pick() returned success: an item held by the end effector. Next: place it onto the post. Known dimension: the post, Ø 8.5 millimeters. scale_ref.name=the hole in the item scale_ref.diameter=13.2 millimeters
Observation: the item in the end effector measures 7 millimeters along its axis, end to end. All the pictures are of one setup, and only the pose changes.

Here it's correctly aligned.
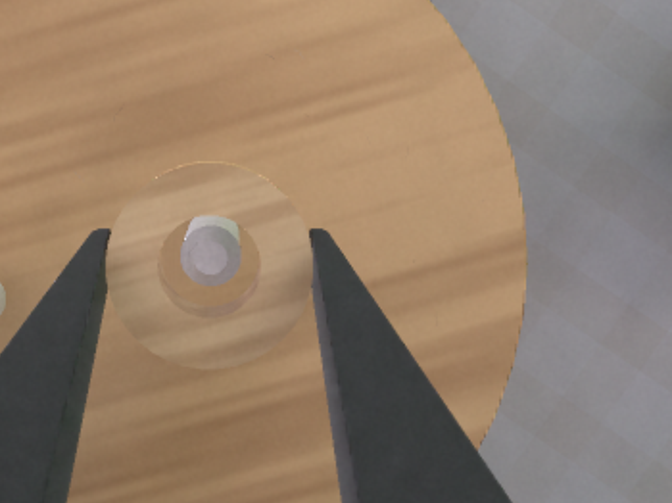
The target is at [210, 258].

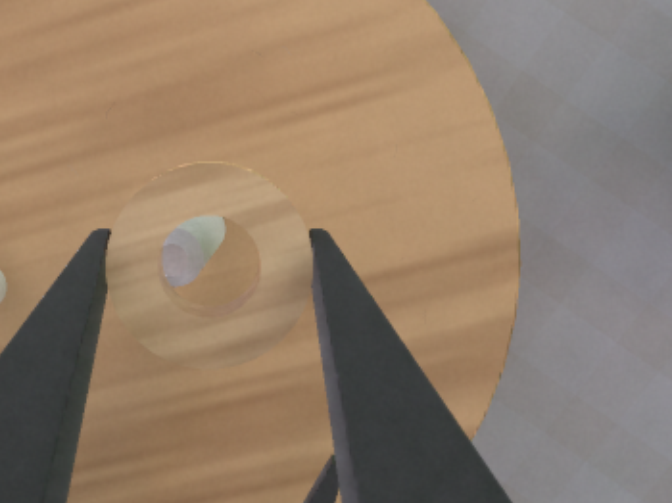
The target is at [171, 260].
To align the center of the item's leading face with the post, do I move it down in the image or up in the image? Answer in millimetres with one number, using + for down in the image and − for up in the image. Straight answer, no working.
1
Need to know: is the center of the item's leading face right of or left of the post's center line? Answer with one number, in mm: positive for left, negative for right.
-6
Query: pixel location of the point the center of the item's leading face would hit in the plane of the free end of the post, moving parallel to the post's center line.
[213, 254]

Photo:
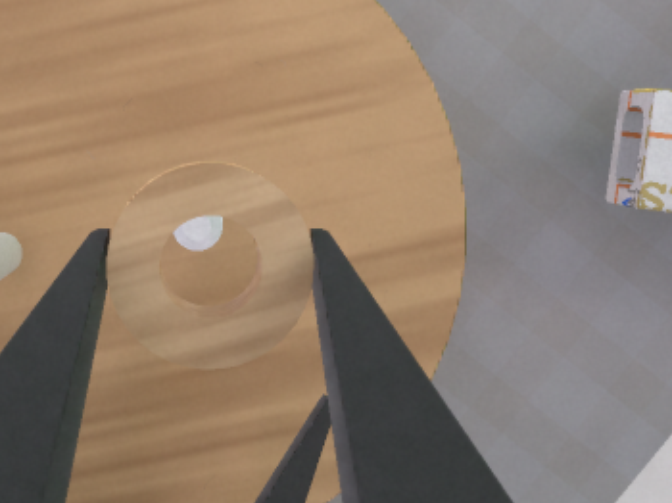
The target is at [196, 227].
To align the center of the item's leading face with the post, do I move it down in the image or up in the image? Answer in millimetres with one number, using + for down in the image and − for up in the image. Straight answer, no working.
-1
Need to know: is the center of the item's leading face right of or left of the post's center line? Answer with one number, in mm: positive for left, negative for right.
-3
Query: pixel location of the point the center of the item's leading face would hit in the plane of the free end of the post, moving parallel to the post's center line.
[212, 234]

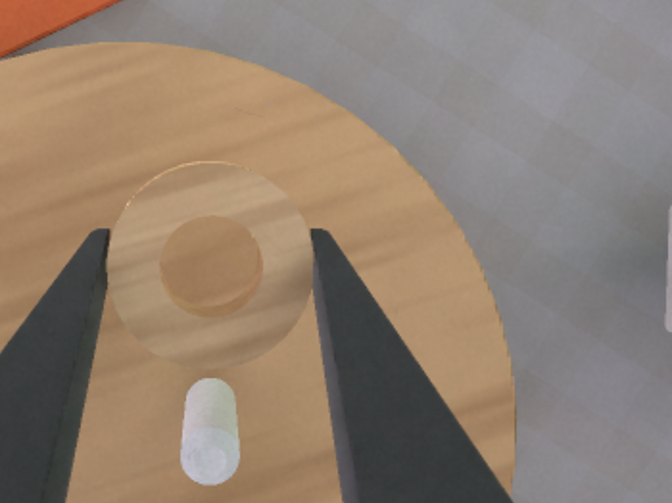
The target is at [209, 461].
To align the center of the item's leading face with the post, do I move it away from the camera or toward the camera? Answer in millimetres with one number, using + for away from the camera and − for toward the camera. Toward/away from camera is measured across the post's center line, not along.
29
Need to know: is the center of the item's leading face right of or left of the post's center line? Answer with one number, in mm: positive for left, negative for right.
1
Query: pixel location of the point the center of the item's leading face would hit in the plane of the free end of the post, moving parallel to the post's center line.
[208, 255]

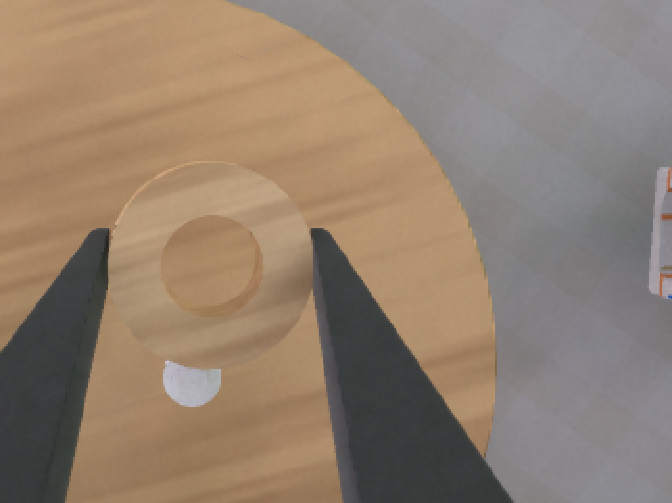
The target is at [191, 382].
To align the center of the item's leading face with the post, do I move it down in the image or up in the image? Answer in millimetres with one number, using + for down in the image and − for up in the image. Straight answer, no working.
19
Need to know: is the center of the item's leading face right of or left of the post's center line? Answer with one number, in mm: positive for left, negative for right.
-2
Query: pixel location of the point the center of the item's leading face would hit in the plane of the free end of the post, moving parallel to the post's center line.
[208, 251]
